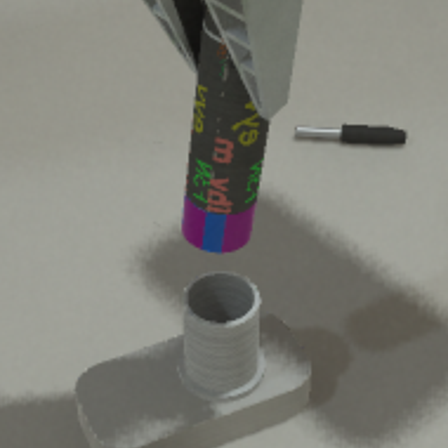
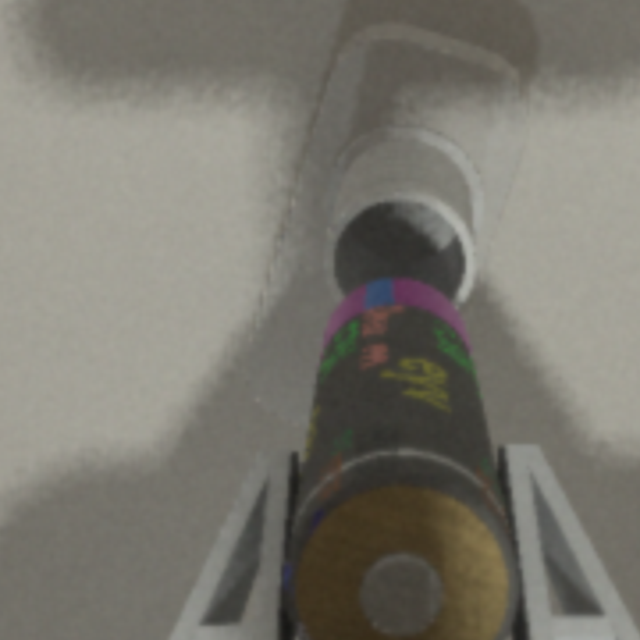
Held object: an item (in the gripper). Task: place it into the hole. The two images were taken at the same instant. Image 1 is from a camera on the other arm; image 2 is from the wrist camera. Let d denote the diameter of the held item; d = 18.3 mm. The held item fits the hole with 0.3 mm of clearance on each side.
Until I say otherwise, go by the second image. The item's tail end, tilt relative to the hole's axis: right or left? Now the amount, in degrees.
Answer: Right, 1.7°
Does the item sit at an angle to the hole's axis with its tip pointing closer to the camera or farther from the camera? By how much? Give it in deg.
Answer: Farther, 7.0°
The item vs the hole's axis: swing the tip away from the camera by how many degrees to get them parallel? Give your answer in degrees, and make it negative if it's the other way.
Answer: -7.0
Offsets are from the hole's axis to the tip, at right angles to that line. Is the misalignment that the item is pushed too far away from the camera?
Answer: Yes
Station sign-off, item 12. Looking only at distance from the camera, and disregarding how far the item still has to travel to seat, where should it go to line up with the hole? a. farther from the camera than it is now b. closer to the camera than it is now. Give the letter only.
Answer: b
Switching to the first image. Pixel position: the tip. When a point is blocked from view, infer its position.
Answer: (216, 230)
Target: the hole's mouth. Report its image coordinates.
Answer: (220, 297)
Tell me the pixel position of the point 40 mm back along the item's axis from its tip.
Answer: (233, 101)
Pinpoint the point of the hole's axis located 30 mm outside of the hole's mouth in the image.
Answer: (219, 218)
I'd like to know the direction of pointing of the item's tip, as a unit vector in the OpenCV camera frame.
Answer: [-0.05, 0.74, 0.67]
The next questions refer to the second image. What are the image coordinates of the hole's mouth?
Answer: (399, 263)
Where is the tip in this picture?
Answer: (395, 350)
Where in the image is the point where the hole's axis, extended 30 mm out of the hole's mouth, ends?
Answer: (392, 347)
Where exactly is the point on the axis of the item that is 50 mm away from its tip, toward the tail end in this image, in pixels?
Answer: (399, 511)
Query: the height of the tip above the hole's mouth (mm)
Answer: 27 mm
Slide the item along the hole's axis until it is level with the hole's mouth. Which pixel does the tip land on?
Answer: (401, 275)
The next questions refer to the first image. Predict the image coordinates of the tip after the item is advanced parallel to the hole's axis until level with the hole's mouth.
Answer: (217, 301)
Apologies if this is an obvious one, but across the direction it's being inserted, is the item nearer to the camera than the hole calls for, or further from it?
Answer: nearer
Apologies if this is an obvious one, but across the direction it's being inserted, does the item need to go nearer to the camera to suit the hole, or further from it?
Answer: further
